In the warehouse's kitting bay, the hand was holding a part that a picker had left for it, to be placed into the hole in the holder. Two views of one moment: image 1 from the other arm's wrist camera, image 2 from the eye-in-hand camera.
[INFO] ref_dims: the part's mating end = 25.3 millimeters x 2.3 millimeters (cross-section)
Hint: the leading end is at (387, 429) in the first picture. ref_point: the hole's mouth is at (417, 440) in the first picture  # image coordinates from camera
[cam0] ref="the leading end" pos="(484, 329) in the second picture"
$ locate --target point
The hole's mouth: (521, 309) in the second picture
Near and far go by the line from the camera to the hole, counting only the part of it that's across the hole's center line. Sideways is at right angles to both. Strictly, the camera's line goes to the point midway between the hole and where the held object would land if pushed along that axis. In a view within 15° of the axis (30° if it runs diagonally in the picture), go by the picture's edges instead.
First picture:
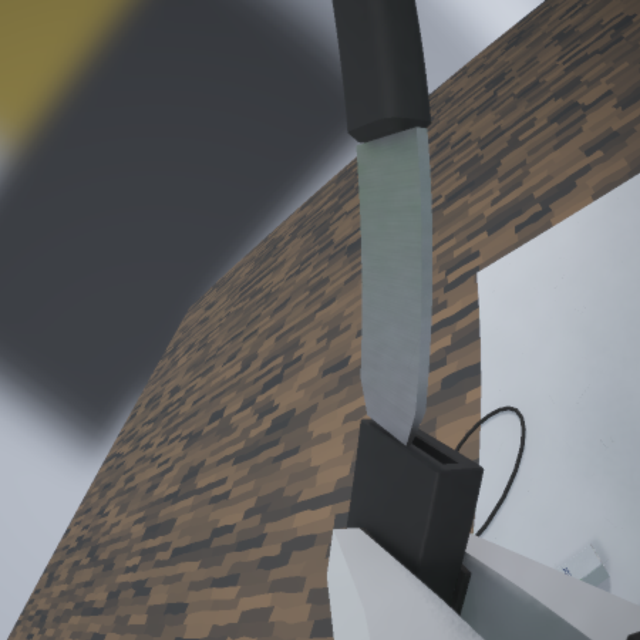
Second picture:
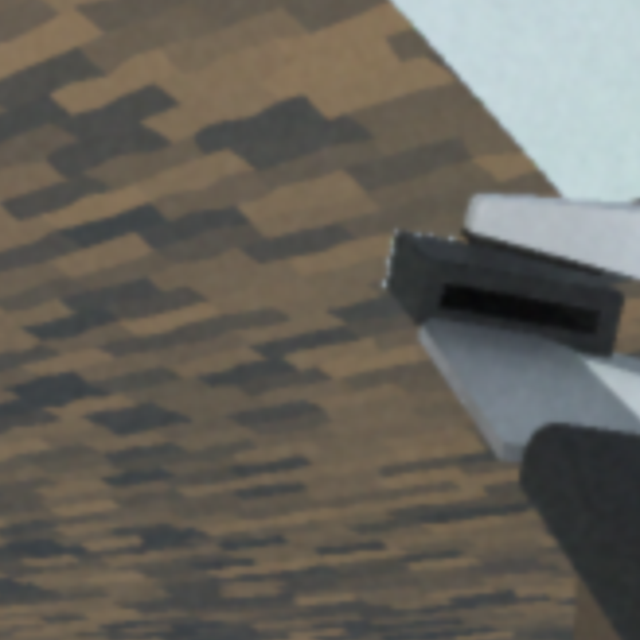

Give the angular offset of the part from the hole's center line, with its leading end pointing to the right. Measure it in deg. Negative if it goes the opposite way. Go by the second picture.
-3

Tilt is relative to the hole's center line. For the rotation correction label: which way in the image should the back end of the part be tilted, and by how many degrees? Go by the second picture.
Left, 3°

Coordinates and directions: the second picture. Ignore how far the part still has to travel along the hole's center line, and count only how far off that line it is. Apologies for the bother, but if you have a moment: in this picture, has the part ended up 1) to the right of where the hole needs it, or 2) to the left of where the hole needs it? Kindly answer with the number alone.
2

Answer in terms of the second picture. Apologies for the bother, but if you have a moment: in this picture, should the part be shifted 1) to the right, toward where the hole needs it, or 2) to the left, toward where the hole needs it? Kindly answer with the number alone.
1

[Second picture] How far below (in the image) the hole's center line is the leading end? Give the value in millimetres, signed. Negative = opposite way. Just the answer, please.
3.3

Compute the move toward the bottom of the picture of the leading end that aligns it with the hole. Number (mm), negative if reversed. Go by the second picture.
-3.3

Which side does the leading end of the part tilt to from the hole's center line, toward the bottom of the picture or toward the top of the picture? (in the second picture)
up

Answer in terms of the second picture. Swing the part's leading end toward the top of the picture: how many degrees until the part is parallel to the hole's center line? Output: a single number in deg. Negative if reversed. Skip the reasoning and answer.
-5
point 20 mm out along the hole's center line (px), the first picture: (428, 344)
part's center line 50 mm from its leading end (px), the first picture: (391, 187)
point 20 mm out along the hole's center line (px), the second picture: (550, 332)
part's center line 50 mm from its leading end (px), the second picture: (572, 436)
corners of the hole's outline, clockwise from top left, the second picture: (444, 283), (601, 311), (596, 335), (439, 308)
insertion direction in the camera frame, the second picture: [-0.01, -0.23, 0.97]
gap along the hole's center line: 0.8 mm
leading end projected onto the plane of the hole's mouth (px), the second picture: (483, 328)
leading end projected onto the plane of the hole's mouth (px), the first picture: (387, 432)

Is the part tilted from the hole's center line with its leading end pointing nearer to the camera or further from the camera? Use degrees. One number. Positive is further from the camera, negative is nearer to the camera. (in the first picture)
6

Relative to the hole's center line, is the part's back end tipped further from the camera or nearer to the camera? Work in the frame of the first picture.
nearer
